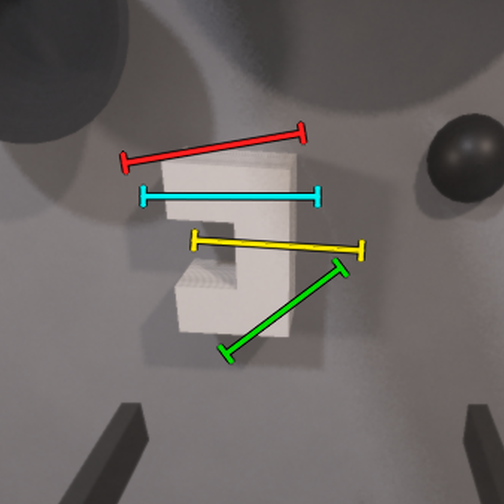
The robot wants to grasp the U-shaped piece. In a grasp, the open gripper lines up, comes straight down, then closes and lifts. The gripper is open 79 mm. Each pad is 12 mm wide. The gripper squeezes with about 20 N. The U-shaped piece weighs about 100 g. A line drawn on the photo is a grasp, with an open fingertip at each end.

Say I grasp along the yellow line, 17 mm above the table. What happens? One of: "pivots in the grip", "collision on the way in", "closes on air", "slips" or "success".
success
